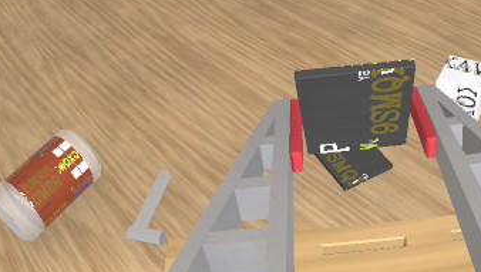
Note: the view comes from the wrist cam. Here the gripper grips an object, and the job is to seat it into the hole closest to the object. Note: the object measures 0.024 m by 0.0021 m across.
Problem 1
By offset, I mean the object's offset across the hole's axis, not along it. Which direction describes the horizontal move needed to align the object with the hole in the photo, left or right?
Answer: Right
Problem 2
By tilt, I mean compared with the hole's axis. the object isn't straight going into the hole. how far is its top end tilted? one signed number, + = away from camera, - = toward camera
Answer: -17°
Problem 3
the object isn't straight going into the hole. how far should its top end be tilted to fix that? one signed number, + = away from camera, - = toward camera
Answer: +17°
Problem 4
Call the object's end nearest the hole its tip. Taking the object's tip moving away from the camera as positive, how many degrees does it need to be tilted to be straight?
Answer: -17°
